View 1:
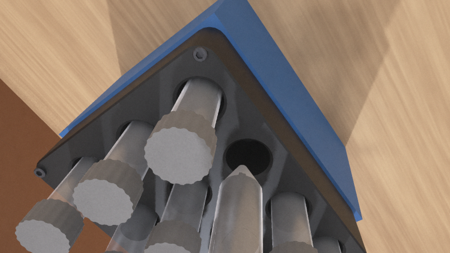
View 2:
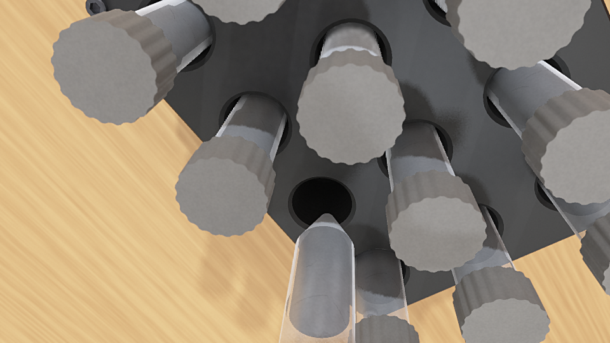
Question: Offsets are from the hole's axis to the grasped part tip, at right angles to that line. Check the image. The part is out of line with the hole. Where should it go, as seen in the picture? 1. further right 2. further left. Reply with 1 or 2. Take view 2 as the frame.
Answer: 2
